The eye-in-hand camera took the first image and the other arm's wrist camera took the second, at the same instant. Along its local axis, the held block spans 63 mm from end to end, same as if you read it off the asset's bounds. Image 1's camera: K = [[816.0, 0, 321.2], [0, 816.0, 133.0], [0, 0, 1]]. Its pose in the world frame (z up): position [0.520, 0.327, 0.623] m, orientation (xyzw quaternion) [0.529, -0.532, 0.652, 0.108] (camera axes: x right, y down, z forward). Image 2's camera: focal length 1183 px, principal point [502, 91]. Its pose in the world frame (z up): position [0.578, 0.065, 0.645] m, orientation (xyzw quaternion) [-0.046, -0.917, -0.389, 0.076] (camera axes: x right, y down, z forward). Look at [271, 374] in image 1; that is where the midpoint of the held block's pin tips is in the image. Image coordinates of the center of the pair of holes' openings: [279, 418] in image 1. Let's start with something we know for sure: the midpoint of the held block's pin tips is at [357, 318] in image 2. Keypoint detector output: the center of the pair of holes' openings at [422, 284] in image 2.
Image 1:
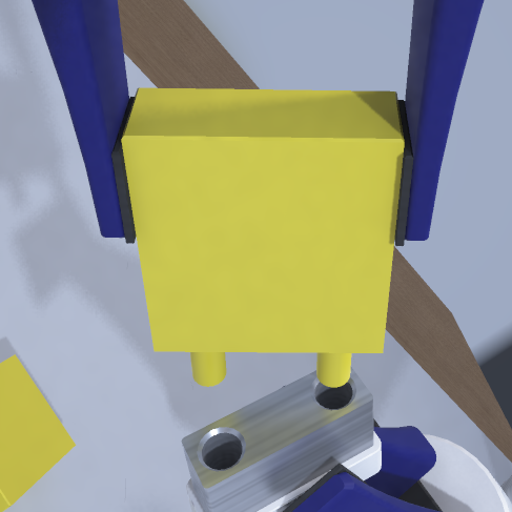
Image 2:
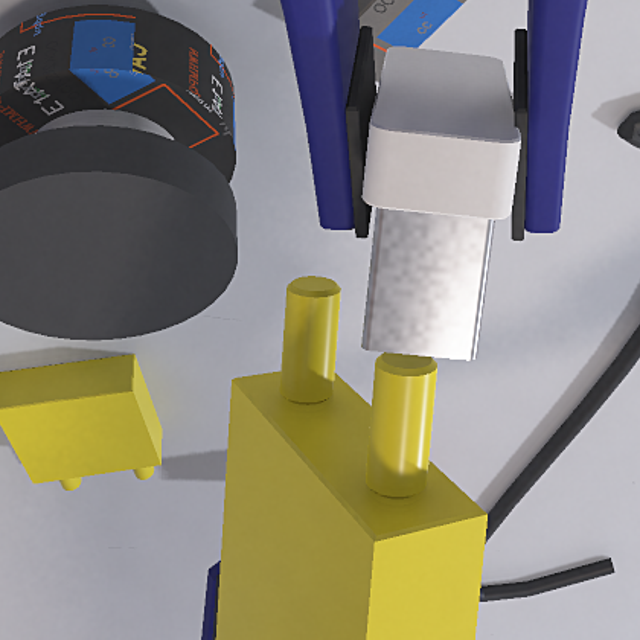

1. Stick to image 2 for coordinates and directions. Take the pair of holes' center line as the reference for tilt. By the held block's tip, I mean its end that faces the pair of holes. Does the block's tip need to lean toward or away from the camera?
It needs to lean toward the camera.

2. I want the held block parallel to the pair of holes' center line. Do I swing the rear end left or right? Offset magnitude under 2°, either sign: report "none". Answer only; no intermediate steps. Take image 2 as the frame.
none

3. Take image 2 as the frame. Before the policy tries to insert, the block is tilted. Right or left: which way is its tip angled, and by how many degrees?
Left, 2 degrees

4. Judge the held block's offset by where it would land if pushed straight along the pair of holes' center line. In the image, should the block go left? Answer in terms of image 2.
No

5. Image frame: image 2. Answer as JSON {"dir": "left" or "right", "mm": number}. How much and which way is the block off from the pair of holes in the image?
{"dir": "left", "mm": 7.1}

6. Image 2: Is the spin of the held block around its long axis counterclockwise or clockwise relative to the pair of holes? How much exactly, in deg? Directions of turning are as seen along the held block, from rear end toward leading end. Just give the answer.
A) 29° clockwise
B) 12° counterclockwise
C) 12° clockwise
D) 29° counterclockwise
A

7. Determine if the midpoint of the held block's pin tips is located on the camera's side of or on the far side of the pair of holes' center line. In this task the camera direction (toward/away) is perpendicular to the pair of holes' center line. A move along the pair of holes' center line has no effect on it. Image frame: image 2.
camera's side

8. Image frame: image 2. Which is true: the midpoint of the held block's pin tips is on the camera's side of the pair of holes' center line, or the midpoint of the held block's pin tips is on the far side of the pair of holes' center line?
camera's side
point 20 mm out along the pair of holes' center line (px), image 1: [270, 352]
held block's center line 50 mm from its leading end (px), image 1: [267, 179]
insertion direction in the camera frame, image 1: [0.05, 0.80, 0.60]
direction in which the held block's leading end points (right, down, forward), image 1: [-0.02, 0.81, 0.59]
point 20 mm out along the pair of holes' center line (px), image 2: [404, 438]
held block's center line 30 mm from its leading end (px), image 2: [338, 555]
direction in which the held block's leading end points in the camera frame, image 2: [0.10, -0.98, -0.17]
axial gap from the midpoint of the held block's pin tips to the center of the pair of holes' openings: 3.9 mm
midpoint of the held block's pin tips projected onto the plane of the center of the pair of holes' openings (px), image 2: [360, 287]
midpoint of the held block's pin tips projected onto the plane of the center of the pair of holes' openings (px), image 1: [273, 386]
